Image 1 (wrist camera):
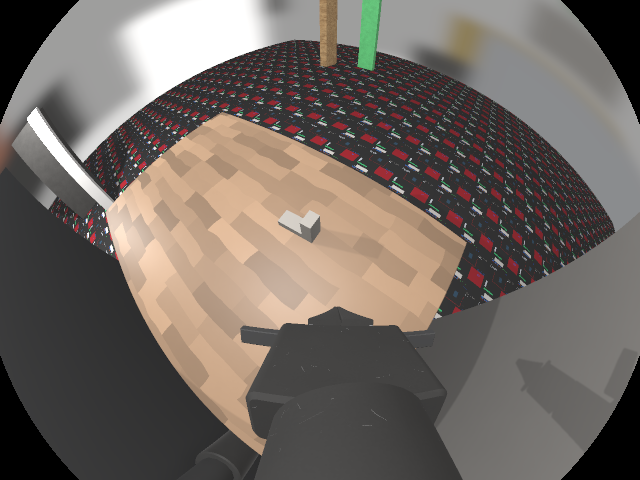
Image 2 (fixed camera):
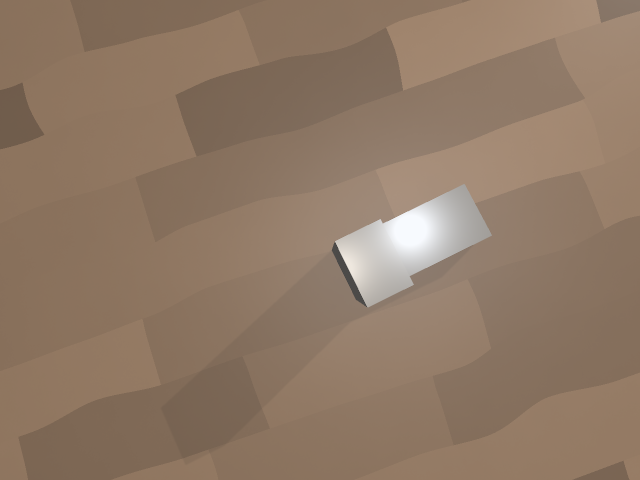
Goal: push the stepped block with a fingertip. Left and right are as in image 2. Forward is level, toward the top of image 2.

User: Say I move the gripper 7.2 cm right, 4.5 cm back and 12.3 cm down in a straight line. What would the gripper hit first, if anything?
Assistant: Nothing
